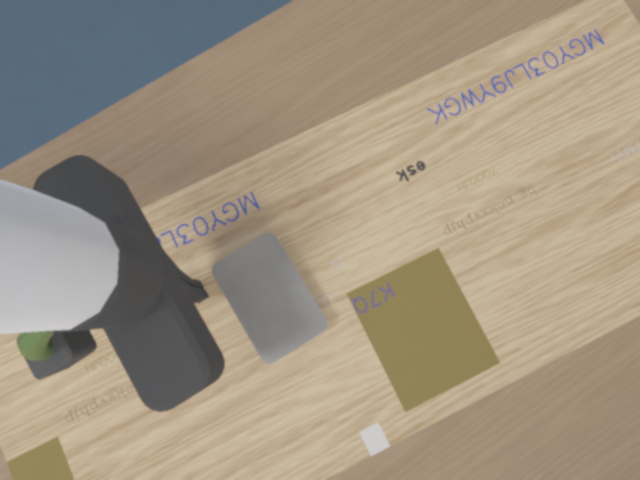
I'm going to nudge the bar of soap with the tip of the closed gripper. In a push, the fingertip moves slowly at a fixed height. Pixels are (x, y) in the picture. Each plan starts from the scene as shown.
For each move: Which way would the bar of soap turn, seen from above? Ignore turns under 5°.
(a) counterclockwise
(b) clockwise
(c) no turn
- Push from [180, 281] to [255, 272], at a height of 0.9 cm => b
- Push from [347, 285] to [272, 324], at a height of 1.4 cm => b
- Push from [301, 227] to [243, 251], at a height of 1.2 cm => a
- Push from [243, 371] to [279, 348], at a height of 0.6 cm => a
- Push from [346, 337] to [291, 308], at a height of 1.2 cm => c
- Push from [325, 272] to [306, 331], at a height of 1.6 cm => b
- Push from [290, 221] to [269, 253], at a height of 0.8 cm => a
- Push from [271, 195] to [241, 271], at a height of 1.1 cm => a
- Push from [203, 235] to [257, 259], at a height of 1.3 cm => b
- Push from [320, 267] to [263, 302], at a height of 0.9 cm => c
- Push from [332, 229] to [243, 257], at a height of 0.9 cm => a
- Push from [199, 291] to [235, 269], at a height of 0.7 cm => b
